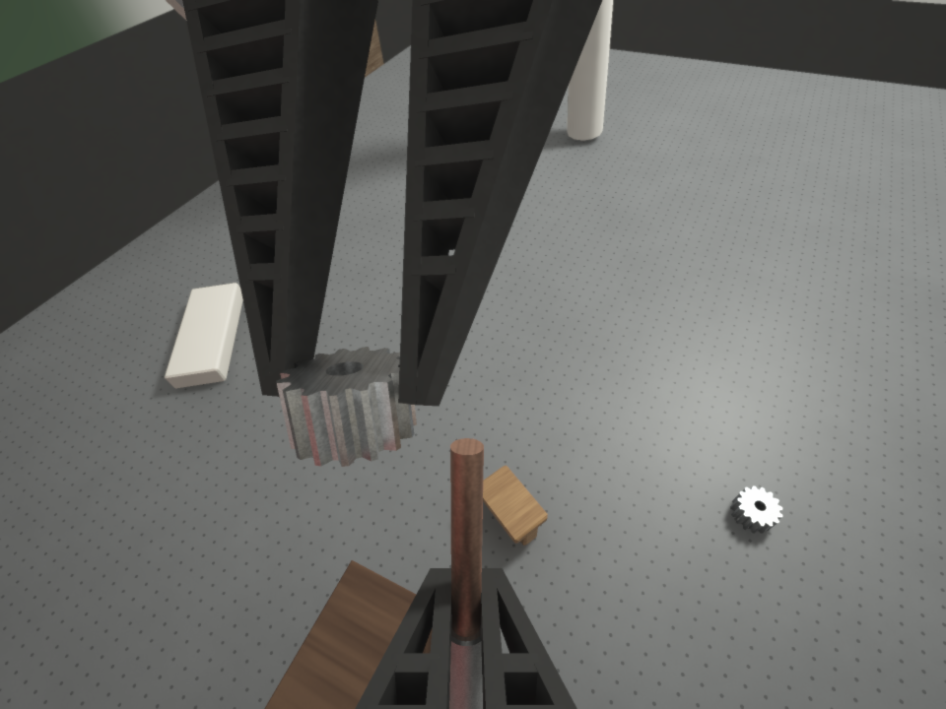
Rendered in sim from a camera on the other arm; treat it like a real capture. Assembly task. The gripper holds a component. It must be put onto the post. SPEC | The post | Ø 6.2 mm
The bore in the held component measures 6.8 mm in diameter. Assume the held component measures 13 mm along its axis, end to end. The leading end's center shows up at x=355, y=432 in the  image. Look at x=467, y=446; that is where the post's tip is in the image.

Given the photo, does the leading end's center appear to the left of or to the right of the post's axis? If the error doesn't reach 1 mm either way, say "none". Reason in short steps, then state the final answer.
Leading end at x=355, y=432, post at x=467, y=446
Gap along the axis ≈ 1.0 mm
Pushed straight on, it lands at x=355, y=436
Its miss has a component of 111.1 px to the left
Scale that way ≈ 5.38 px/mm
Offset = 111.1 / 5.38 = 20.7 mm
=> left

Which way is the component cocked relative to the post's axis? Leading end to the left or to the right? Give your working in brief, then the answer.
Leading end at x=355, y=432
10 mm back along its center line: x=347, y=384
If it were straight, that would be at x=351, y=383
The difference has a component of 3.9 px to the left
At about 5.58 px/mm, that's 3.9 / 5.58 = 0.7 mm
Its back end leans asin(0.7 / 10) = 4° that way, so its leading end points to the right
=> right

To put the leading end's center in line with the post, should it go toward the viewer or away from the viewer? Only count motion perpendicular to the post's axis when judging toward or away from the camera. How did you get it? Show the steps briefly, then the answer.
Leading end at x=355, y=432, post at x=467, y=446
Gap along the axis ≈ 1.0 mm
Pushed straight on, it lands at x=355, y=436
Its miss has a component of 16.4 px away from the viewer
Scale that way ≈ 2.61 px/mm
Offset = 16.4 / 2.61 = 6.3 mm
=> toward
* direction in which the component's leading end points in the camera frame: [0.06, 0.94, 0.34]
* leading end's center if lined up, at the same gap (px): x=467, y=441
